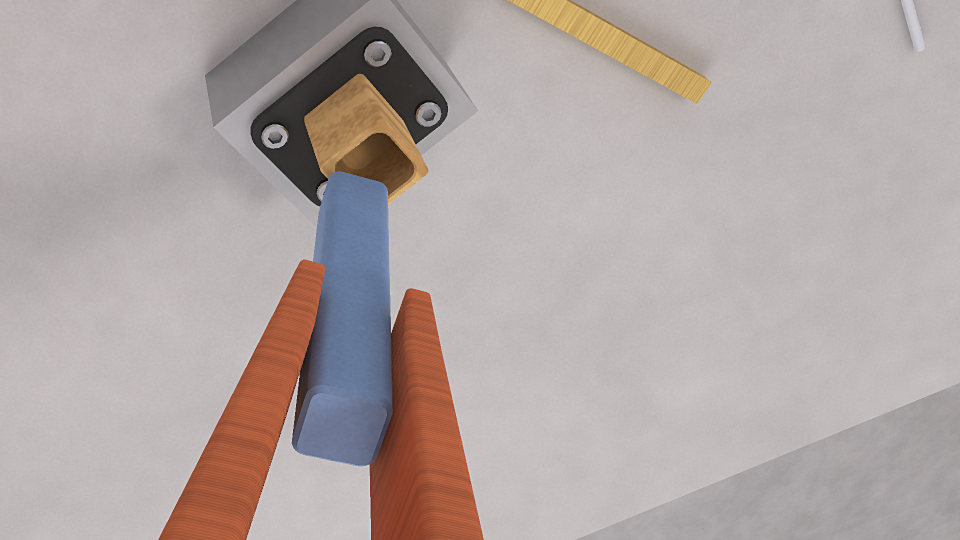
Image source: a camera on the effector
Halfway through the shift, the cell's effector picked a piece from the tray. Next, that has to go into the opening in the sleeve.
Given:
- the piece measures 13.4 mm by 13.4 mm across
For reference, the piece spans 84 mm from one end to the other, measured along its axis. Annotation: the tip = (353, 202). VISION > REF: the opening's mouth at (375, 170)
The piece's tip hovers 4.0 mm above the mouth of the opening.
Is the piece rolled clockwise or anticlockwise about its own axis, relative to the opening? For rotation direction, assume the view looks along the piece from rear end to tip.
anticlockwise
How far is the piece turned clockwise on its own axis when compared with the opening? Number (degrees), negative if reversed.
-36
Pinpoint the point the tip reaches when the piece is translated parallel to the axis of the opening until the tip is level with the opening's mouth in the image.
(349, 193)
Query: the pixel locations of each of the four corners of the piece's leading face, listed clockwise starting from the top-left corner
(334, 171), (385, 185), (371, 231), (320, 218)
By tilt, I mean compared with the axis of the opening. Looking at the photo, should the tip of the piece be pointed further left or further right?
It should be pointed further left.
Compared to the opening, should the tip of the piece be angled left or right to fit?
Left.
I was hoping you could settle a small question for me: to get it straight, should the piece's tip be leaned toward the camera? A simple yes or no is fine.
Yes
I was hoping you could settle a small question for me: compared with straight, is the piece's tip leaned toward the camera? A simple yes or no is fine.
No
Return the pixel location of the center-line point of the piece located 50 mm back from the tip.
(347, 316)
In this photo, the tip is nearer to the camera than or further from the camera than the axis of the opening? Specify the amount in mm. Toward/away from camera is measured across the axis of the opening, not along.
further, 3 mm
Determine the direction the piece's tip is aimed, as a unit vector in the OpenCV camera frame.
[-0.08, -0.47, 0.88]
